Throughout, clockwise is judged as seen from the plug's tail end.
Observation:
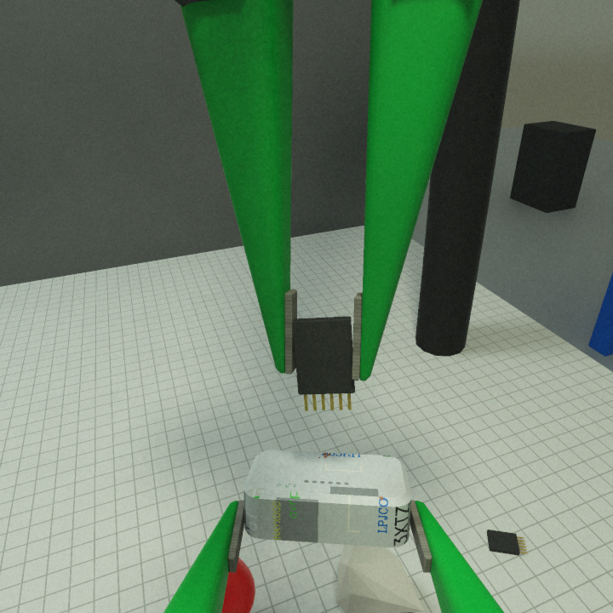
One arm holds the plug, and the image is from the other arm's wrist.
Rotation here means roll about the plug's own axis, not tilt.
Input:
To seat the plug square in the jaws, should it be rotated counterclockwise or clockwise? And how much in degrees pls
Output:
Clockwise, 8 deg
